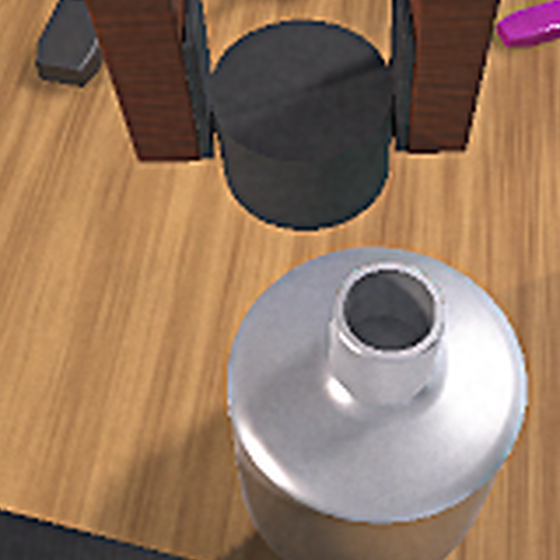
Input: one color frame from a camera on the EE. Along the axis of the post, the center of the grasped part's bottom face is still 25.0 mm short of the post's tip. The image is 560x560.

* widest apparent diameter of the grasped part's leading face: 166 px
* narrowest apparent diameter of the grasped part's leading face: 133 px

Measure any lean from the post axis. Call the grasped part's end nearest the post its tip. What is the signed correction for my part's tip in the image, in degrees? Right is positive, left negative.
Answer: -3°

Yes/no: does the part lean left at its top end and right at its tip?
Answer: yes
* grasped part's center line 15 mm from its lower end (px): (301, 88)
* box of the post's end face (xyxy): [332, 260, 446, 361]

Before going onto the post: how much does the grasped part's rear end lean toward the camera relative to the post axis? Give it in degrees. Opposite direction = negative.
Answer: 1

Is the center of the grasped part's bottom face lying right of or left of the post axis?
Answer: left

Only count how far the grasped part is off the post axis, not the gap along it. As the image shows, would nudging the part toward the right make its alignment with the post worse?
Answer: No
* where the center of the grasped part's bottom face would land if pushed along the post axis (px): (305, 259)

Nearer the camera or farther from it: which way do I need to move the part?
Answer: Nearer the camera.
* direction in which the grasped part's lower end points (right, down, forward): [-0.06, 0.52, 0.85]
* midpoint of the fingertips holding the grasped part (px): (304, 124)
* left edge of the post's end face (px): (332, 304)
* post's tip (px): (390, 309)
